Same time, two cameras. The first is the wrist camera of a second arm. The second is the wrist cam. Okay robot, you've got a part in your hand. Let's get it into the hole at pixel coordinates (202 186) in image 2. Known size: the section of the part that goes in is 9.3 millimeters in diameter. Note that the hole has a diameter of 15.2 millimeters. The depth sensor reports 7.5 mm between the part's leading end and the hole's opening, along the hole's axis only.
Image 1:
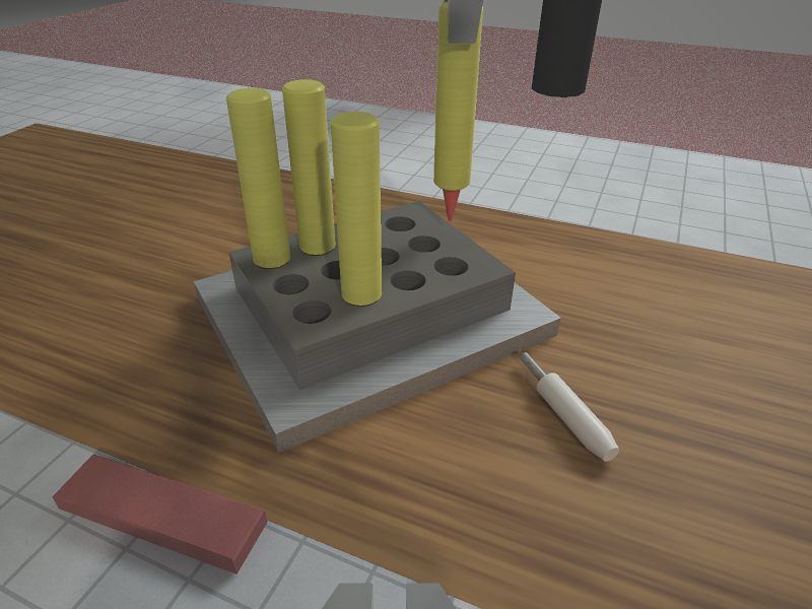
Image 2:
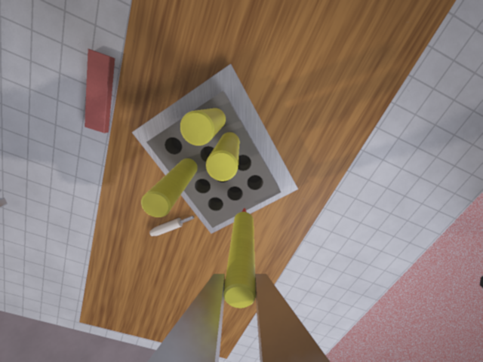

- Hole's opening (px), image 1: (408, 280)
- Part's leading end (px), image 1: (449, 220)
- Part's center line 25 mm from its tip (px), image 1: (452, 171)
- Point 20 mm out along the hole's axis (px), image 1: (408, 239)
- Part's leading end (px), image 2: (244, 208)
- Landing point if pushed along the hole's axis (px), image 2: (244, 204)
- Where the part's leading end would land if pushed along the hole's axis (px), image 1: (449, 234)
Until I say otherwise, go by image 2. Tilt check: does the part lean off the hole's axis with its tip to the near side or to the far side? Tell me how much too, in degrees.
0 deg
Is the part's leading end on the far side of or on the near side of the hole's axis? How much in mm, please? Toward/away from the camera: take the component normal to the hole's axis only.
Far side, 11.1 mm
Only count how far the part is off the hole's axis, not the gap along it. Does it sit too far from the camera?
Yes.
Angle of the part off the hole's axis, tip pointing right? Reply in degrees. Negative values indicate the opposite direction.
2
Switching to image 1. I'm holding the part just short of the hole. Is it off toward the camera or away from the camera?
It's off away from the camera.
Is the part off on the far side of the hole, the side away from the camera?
Yes
